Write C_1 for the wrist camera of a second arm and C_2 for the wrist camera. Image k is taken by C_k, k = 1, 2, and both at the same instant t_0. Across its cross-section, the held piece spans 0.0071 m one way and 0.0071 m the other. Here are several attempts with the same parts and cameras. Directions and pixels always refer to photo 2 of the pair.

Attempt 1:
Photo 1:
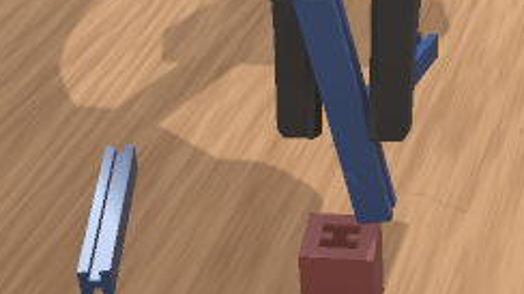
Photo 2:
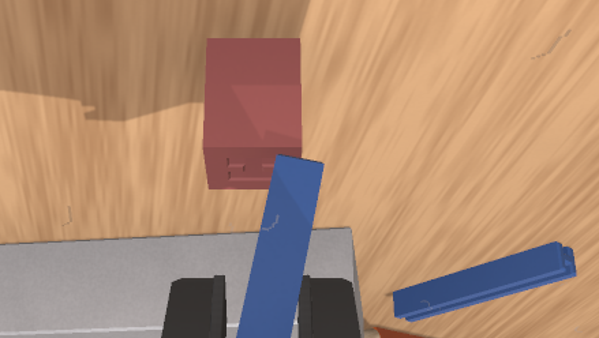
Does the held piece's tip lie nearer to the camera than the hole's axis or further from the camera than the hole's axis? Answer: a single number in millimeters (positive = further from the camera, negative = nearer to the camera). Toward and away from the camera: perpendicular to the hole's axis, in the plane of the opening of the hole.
-5.1

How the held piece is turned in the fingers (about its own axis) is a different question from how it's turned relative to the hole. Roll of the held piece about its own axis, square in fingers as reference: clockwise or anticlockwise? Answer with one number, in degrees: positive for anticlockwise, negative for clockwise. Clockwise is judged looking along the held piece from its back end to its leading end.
-2
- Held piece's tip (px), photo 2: (299, 167)
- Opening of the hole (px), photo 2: (253, 169)
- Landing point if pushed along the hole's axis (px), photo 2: (299, 154)

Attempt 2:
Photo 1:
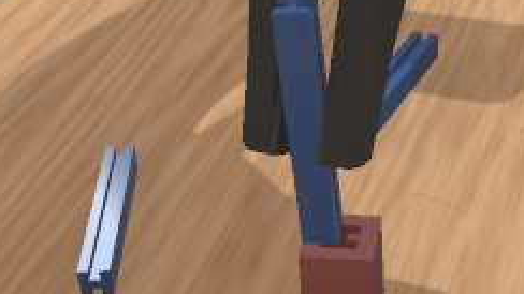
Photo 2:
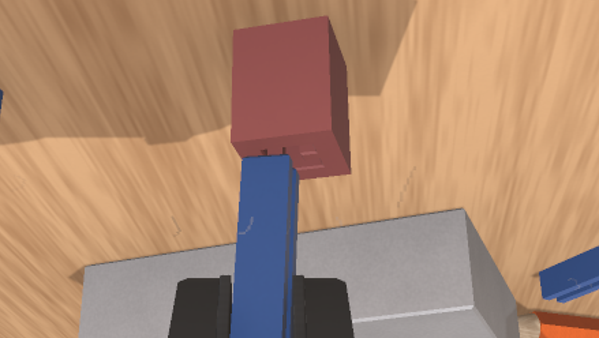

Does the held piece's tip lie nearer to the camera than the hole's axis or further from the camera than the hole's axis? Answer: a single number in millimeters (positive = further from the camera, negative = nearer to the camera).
+1.1

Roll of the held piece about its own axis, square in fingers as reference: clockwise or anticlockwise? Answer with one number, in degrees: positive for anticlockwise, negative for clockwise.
+13
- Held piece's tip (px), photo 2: (271, 164)
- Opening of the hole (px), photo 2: (292, 158)
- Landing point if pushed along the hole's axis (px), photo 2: (271, 162)

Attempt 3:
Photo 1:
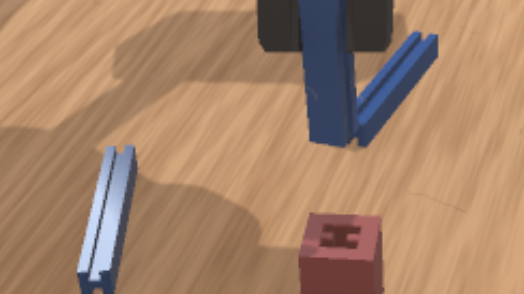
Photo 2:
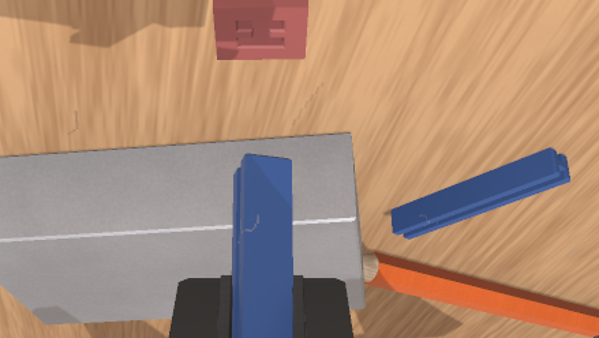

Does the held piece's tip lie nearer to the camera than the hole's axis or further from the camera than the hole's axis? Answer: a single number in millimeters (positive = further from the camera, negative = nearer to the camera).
-0.1

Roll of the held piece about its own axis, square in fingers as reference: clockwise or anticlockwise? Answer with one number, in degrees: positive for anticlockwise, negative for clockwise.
-15
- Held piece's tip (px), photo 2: (262, 164)
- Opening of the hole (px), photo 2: (260, 34)
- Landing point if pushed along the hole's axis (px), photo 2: (260, 34)

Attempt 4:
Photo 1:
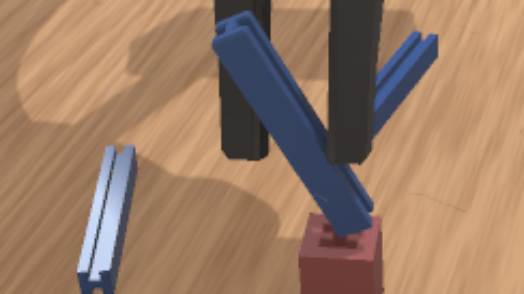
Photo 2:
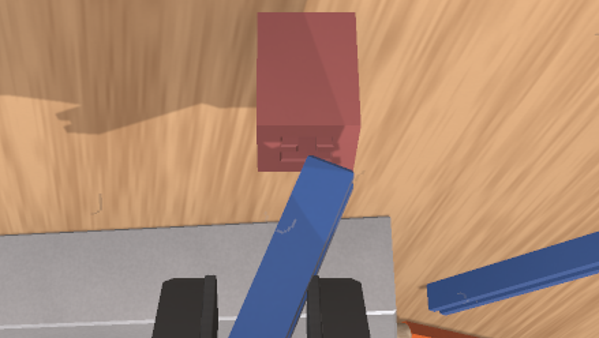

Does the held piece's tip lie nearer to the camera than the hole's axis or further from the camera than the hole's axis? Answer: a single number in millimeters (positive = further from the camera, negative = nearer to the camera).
-0.1

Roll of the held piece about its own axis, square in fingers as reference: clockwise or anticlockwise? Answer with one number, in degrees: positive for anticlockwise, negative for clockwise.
+4
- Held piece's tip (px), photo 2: (332, 169)
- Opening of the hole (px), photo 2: (306, 149)
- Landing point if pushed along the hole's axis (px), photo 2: (331, 148)

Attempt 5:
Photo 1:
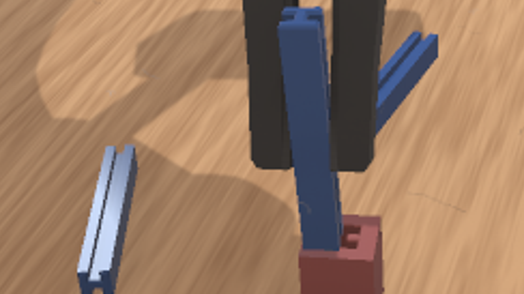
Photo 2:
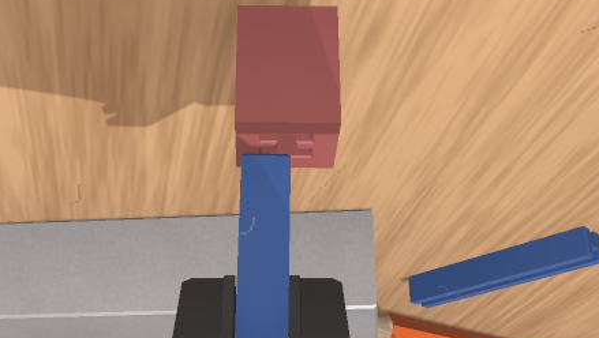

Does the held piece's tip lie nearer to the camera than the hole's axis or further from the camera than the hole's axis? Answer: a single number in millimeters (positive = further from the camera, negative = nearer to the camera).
+3.0

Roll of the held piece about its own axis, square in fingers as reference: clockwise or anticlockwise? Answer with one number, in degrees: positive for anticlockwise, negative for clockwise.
0
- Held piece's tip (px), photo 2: (266, 161)
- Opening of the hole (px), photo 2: (286, 146)
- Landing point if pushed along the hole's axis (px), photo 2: (266, 155)
